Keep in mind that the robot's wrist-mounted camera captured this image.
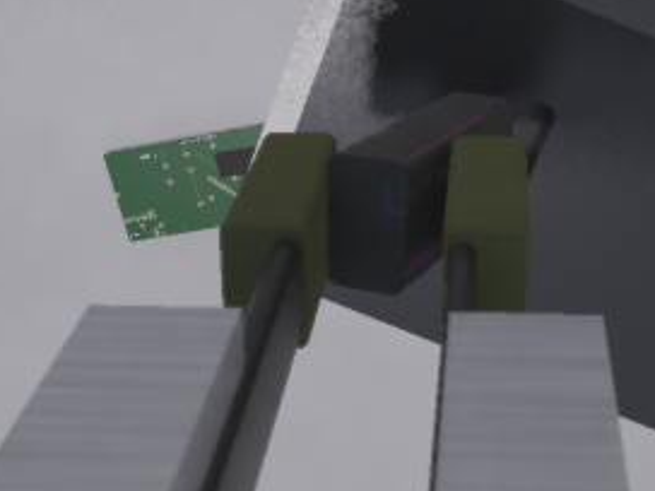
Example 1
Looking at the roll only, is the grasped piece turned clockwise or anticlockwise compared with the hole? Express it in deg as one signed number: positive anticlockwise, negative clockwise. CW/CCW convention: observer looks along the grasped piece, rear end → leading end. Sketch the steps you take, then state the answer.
Across its leading end, its midline runs from (476, 203) to (480, 94)
Matched to the hole, that would run from (458, 197) to (499, 100)
So it's rolled about 20° anticlockwise
Answer: 20

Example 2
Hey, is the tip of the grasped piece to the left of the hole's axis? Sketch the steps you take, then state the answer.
Leading end at (478, 149), hole at (501, 145)
Gap along the axis ≈ 7.3 mm
Pushed straight in, it lands at (482, 132)
Its miss has a component of 20.9 px to the left
Scale that way ≈ 6.55 px/mm
Offset = 20.9 / 6.55 = 3.2 mm
Answer: yes

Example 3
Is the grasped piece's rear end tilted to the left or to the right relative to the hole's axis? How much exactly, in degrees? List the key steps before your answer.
Leading end at (478, 149)
30 mm back along its center line: (393, 206)
If it were straight, that would be at (456, 236)
The difference has a component of 69.0 px to the left
At about 8.07 px/mm, that's 69.0 / 8.07 = 8.6 mm
Its rear end leans asin(8.6 / 30) = 17° that way, so its leading end points to the right
Answer: left, 17°

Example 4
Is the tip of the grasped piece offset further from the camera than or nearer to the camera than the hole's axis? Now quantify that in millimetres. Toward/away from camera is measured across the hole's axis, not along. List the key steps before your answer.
Leading end at (478, 149), hole at (501, 145)
Gap along the axis ≈ 7.3 mm
Pushed straight in, it lands at (482, 132)
Its miss has a component of 8.9 px nearer to the camera
Scale that way ≈ 6.13 px/mm
Offset = 8.9 / 6.13 = 1.5 mm
Answer: nearer, 1.5 mm

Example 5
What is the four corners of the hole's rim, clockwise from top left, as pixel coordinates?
(486, 79), (559, 109), (515, 209), (443, 180)

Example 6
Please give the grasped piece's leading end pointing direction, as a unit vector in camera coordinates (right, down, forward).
[0.35, -0.14, 0.93]

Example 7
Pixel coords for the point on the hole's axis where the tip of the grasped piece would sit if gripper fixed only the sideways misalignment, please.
(497, 163)

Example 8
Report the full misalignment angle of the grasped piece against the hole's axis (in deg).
17°
